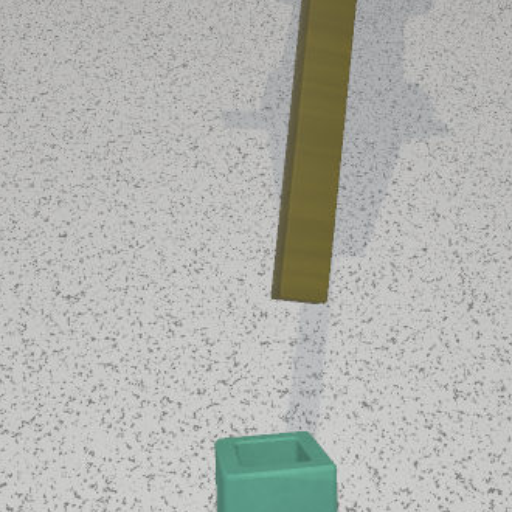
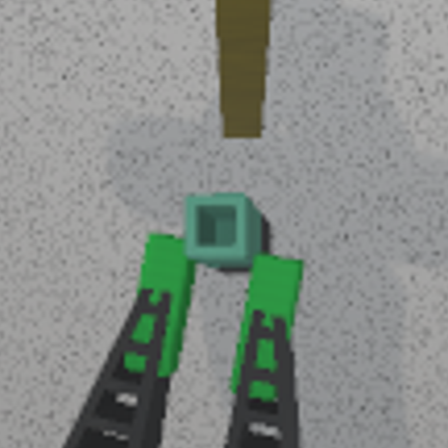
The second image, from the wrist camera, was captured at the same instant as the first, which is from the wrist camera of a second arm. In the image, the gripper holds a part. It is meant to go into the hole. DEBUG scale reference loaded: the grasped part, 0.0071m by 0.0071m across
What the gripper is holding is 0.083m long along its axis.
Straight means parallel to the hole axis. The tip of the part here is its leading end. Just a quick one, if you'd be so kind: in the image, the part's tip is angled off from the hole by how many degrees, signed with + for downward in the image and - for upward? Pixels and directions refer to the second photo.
+5°
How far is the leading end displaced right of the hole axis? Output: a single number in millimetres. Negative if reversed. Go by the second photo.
7.3
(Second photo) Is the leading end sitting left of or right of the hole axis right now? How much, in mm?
right, 7.3 mm
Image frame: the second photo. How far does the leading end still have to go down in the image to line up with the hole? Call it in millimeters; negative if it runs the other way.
16.5
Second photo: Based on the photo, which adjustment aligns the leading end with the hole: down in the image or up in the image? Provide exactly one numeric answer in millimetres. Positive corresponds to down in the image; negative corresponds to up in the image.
16.5
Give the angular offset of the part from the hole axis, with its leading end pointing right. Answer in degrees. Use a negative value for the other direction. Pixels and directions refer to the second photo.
-8
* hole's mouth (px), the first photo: (271, 450)
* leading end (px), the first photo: (297, 301)
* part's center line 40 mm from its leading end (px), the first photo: (324, 37)
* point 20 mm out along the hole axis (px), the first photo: (267, 277)
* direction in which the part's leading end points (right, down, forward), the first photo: [-0.10, 0.99, -0.05]
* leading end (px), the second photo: (242, 120)
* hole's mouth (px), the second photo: (215, 224)
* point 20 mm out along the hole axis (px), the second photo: (196, 209)
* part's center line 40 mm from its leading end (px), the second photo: (243, 26)
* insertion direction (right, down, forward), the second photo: [0.11, 0.19, 0.98]
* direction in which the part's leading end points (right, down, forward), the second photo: [-0.03, 0.28, 0.96]
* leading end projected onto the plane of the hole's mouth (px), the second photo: (253, 139)
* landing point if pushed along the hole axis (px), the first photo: (299, 407)
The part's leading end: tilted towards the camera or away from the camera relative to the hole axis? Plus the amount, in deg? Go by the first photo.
towards, 7°
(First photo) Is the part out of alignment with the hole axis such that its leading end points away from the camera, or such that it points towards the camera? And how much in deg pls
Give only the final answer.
towards, 7°
